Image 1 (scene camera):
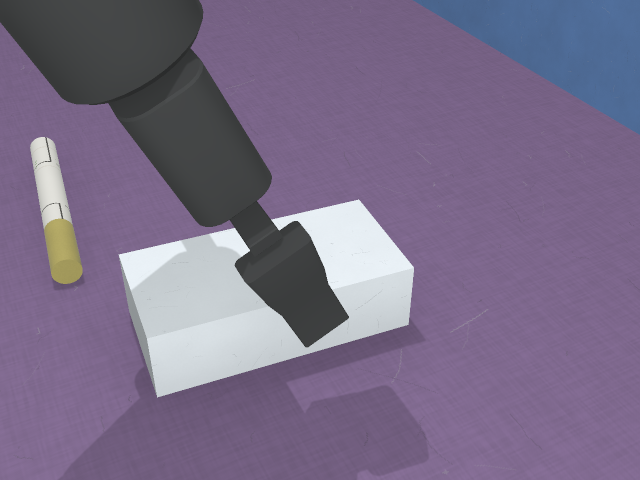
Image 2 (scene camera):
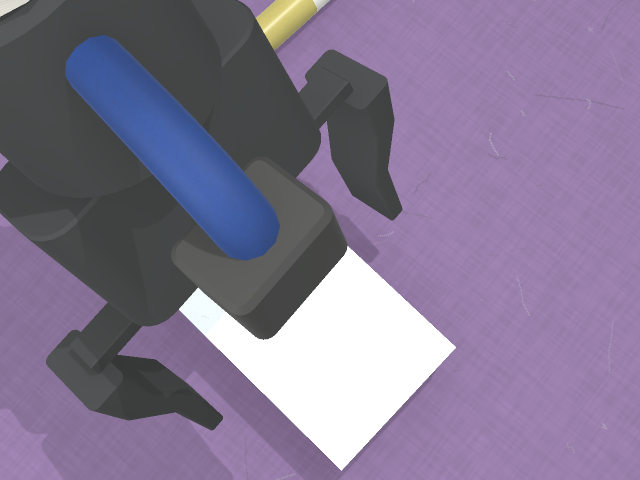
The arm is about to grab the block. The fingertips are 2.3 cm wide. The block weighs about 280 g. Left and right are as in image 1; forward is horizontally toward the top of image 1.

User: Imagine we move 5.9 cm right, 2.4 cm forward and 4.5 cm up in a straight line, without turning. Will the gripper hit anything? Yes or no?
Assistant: No
